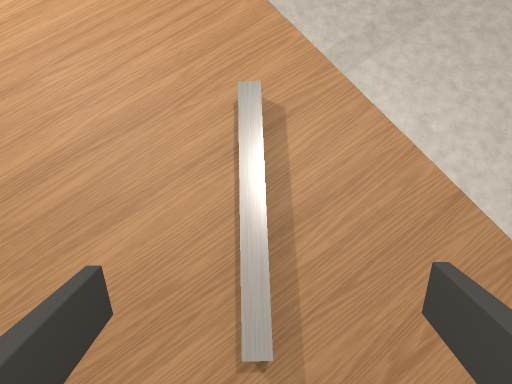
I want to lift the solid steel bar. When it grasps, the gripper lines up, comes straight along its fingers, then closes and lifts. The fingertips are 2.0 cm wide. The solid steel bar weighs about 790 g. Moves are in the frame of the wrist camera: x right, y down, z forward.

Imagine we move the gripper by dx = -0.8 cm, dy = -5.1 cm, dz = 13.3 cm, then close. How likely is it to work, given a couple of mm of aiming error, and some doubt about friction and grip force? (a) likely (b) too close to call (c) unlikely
a

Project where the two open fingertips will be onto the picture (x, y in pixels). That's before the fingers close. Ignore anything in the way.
(188, 170) and (312, 167)

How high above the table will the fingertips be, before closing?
1.3 cm

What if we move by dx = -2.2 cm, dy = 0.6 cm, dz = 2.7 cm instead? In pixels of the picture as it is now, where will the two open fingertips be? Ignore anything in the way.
(94, 281) and (334, 279)

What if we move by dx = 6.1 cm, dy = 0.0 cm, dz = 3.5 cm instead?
(281, 262) and (510, 260)
